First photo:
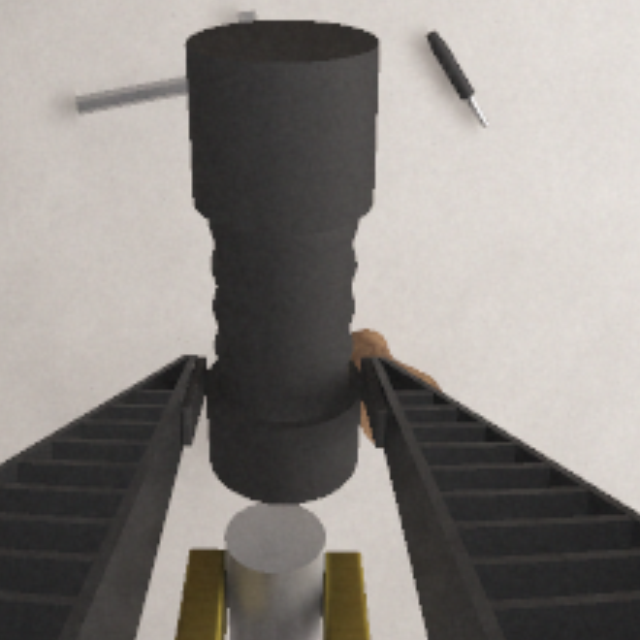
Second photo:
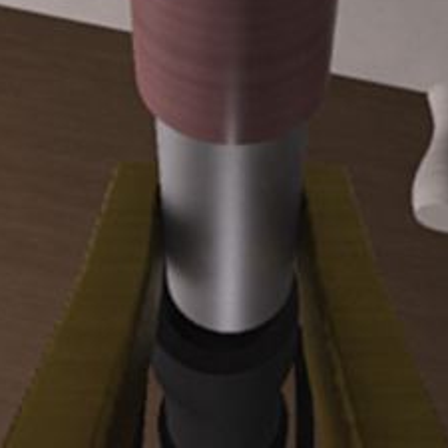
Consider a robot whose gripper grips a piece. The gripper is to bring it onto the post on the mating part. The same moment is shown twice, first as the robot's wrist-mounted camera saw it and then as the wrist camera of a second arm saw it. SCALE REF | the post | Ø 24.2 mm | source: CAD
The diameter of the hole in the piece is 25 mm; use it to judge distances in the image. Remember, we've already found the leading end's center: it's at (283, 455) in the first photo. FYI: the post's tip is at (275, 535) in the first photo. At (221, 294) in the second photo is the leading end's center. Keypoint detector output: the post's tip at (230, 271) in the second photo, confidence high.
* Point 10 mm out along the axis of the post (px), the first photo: (275, 505)
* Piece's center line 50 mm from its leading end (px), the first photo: (283, 261)
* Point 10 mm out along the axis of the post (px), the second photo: (229, 298)
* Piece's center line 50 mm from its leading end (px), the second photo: (223, 395)
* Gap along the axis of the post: 20.1 mm
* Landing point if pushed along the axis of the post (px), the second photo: (221, 242)
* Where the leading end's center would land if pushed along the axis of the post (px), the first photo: (283, 517)
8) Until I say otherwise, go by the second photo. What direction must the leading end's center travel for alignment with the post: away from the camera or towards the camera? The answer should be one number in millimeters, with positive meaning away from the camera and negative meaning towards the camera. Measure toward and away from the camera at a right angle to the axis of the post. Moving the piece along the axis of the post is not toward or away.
-6.3
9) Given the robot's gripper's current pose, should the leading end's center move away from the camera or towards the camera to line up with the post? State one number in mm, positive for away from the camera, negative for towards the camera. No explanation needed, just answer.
-6.3
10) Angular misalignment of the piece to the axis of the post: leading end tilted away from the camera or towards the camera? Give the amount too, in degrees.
0°
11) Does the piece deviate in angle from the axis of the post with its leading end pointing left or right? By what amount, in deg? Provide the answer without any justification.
0°
